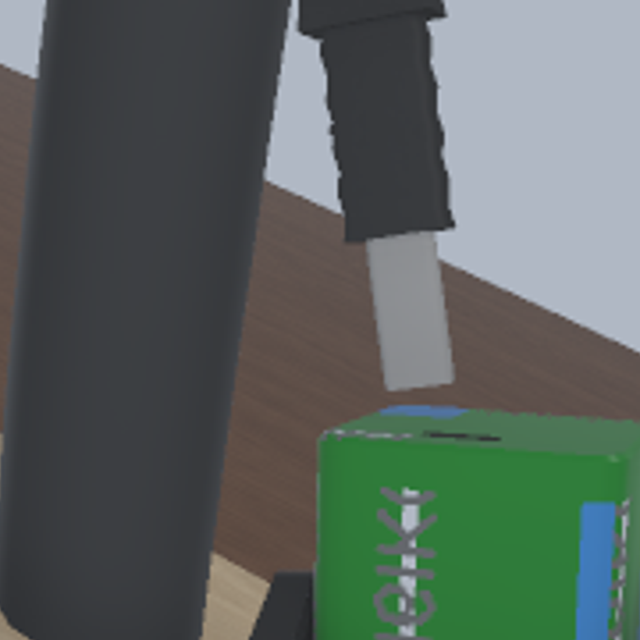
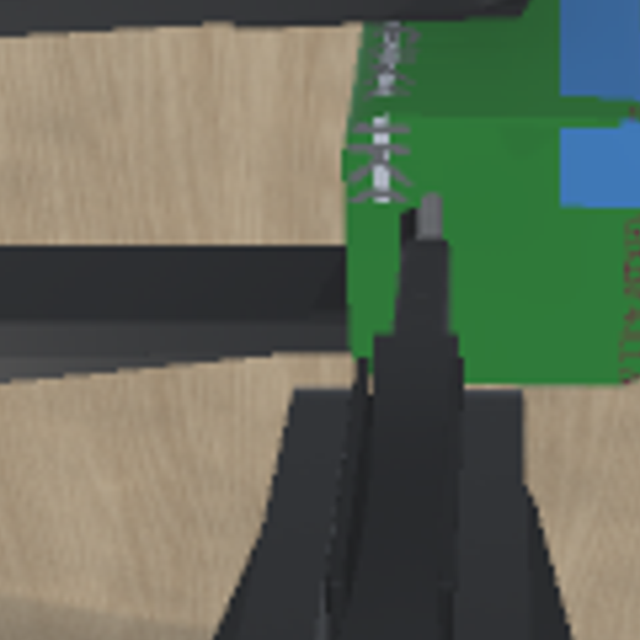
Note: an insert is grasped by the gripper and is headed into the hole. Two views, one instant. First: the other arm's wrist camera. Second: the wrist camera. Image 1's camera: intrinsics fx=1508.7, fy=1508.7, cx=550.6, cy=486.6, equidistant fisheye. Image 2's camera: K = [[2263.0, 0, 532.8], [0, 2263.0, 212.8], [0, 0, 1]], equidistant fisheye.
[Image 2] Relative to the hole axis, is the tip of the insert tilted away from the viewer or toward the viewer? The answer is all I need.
Away
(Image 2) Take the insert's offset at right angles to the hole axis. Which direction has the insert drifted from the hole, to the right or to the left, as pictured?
It has drifted to the right.
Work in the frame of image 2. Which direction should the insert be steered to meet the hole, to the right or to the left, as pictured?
It should be steered to the left.
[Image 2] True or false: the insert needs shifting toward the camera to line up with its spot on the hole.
False
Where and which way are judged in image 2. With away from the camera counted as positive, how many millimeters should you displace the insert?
3.7 mm
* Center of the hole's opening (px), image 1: [460, 436]
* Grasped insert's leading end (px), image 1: [420, 386]
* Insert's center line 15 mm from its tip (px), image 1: [393, 186]
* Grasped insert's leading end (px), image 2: [432, 227]
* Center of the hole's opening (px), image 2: [416, 243]
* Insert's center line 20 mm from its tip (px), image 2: [421, 357]
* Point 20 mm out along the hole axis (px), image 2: [398, 420]
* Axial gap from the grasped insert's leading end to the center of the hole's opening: 3.3 mm
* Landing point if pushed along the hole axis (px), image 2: [434, 201]
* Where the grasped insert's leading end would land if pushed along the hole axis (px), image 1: [418, 430]
